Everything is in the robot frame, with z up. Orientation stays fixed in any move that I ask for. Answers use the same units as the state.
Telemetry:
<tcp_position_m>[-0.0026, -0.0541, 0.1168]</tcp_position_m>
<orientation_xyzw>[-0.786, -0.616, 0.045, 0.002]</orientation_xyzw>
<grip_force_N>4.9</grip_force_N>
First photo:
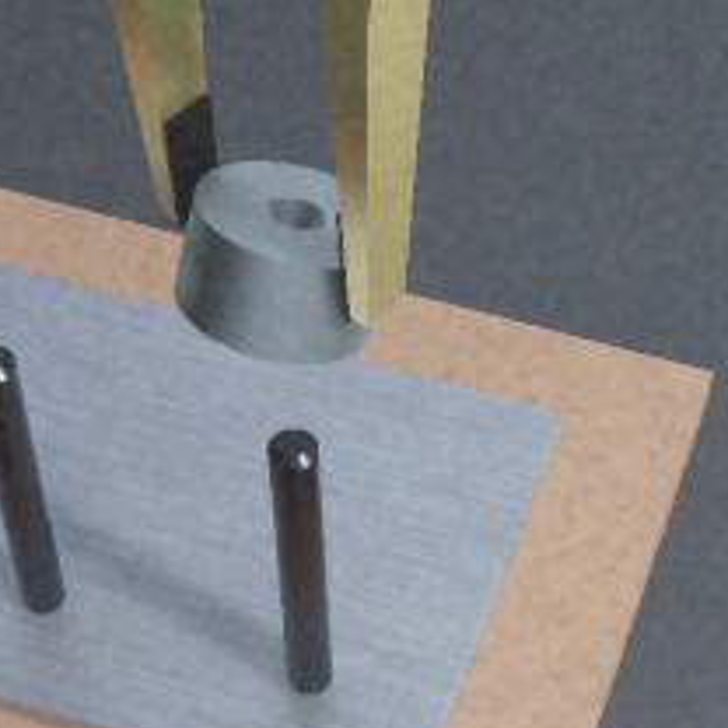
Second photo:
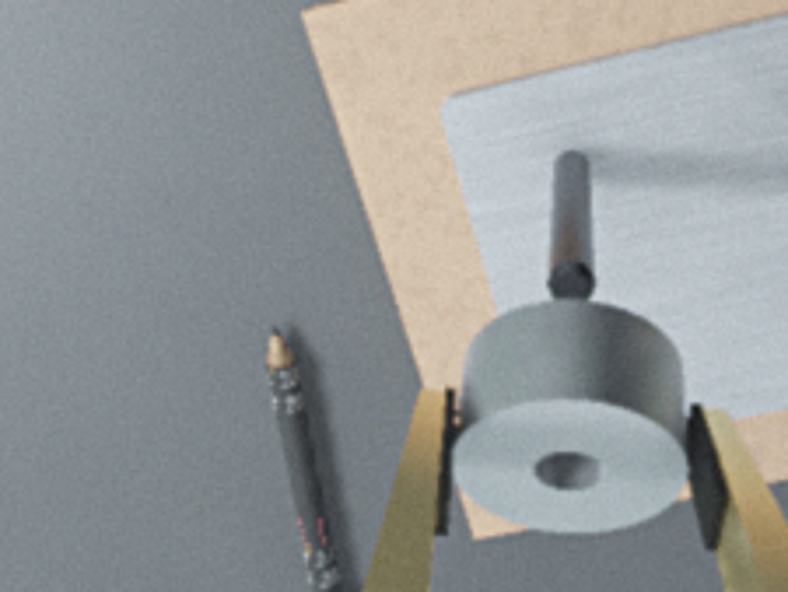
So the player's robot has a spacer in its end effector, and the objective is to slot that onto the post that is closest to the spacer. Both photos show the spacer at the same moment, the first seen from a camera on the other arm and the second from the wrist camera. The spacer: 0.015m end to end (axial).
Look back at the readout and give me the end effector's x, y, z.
[-0.0026, -0.0541, 0.1168]
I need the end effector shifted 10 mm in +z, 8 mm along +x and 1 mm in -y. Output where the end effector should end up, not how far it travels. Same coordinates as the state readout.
[0.0054, -0.0551, 0.1268]
